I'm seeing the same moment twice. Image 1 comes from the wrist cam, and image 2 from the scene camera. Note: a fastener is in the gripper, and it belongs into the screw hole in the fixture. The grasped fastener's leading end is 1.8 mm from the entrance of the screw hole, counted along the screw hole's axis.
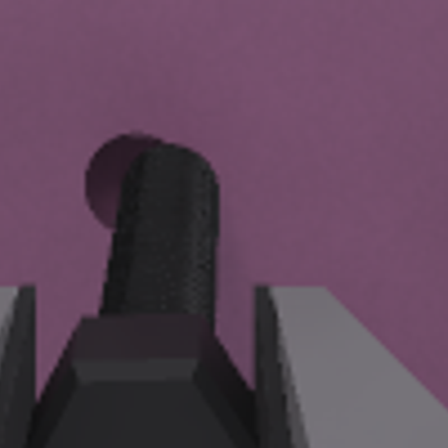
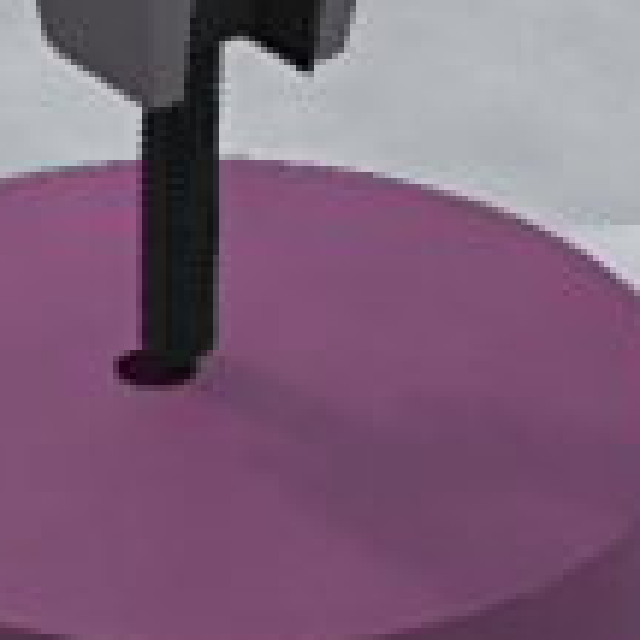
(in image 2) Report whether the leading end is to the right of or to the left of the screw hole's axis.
Right
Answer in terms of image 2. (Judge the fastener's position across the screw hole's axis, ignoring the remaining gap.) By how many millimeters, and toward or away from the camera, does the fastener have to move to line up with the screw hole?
1.8 mm toward the camera.
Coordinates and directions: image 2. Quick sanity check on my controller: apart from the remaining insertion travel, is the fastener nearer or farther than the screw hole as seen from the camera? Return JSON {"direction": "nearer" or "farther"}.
{"direction": "farther"}
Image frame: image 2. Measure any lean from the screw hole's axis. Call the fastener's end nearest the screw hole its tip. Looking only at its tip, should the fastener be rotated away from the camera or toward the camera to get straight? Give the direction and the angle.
Toward the camera, 2°
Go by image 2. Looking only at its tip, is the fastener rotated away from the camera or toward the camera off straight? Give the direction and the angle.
Away from the camera, 2°
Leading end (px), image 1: [170, 190]
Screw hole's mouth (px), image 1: [136, 184]
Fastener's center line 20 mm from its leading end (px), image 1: [158, 298]
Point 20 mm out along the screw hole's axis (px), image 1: [124, 280]
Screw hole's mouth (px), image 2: [155, 367]
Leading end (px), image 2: [177, 343]
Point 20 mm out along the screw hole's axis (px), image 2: [156, 190]
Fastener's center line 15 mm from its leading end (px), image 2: [179, 213]
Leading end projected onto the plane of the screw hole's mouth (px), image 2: [177, 358]
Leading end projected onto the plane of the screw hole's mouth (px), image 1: [170, 182]
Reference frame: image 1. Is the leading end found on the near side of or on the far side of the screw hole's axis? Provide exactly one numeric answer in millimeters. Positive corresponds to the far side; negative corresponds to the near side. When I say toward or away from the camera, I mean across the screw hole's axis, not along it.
-0.5
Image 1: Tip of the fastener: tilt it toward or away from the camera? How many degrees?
Away, 2°
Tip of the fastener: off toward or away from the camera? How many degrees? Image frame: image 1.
Toward, 2°
